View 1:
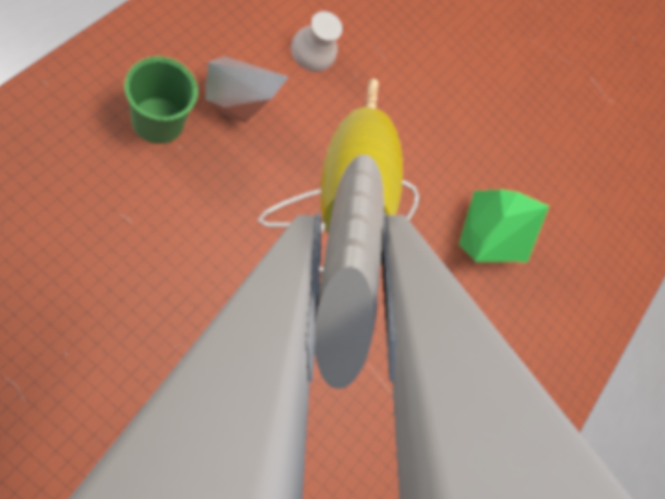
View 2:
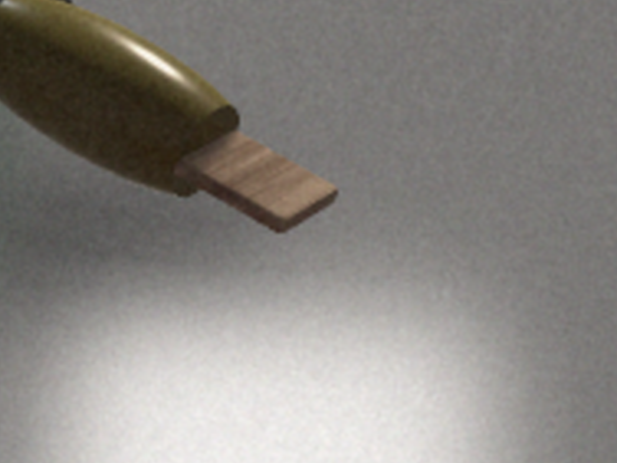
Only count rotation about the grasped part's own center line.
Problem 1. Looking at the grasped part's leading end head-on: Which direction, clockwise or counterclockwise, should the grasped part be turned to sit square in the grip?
Clockwise

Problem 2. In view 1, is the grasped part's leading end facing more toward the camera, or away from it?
Away

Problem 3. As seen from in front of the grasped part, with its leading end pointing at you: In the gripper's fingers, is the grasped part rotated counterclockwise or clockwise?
Counterclockwise

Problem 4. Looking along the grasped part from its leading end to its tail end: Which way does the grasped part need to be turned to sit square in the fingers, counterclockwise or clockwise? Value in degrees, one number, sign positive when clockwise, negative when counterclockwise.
5

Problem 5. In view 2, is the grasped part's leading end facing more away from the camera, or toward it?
Toward

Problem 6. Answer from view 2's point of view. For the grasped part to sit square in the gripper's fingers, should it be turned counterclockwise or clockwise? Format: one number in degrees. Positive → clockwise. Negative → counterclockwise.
5
